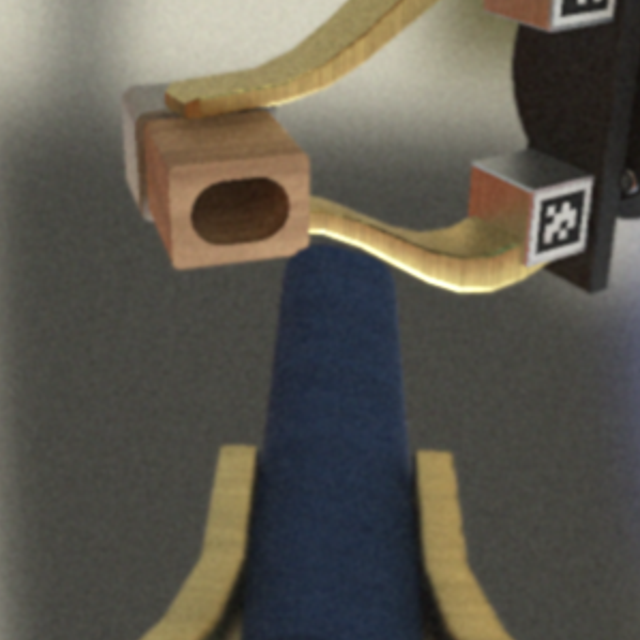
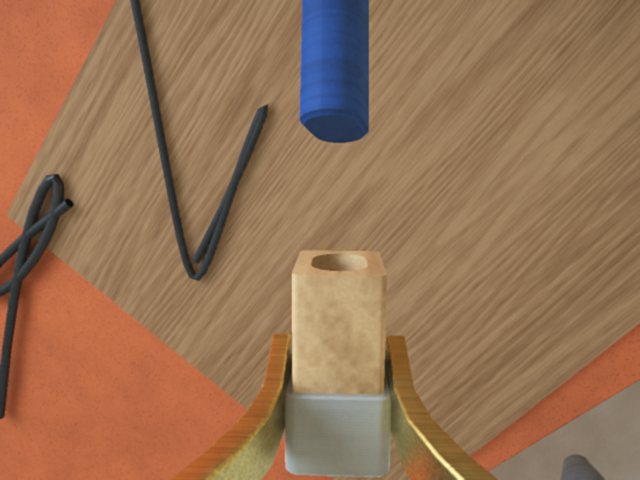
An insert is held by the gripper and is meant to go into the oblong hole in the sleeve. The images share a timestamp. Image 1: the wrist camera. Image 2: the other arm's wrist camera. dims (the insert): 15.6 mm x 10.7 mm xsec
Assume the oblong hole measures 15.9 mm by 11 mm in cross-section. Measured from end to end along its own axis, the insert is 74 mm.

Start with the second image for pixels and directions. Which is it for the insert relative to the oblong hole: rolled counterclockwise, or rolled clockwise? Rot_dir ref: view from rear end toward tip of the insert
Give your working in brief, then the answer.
Across its tip, its midline runs from (310, 132) to (360, 127)
Matched to the oblong hole, that would run from (309, 130) to (361, 130)
So it's rolled about 17° clockwise
=> clockwise

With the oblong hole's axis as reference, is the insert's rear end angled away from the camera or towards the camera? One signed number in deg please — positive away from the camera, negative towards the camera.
19

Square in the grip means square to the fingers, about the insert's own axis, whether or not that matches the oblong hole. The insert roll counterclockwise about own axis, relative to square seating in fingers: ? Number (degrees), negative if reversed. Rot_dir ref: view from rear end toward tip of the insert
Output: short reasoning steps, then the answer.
Across its tip, its midline runs from (310, 132) to (360, 127)
Square in the fingers, that would run from (309, 130) to (361, 130)
So it's rolled about 17° clockwise
=> -17

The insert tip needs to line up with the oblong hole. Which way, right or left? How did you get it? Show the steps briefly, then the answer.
Tip at (335, 130), oblong hole at (339, 261)
Gap along the axis ≈ 25.4 mm
Pushed straight in, it lands at (333, 270)
Its miss has a component of 5.4 px left
Scale that way ≈ 5.23 px/mm
Offset = 5.4 / 5.23 = 1.0 mm
=> right

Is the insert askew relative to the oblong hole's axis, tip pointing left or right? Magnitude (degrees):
0°

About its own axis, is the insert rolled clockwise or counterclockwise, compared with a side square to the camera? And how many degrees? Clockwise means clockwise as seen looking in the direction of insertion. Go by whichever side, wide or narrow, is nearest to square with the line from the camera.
clockwise, 18°

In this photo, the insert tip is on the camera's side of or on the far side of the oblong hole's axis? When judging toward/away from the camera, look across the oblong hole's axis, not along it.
camera's side

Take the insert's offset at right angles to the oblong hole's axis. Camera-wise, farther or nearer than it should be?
Nearer
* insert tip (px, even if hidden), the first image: (339, 281)
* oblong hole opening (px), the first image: (240, 211)
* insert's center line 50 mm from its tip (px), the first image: (334, 510)
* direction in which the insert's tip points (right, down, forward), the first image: [0.06, -0.44, 0.90]
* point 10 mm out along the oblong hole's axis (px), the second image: (339, 211)
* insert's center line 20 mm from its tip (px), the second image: (336, 24)
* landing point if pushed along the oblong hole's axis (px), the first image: (288, 212)

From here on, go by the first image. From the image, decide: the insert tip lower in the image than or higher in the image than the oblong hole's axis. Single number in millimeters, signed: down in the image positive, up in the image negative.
0.9

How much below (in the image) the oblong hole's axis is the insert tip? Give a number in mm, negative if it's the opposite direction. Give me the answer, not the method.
0.9

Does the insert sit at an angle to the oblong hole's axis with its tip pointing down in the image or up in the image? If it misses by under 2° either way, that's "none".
none
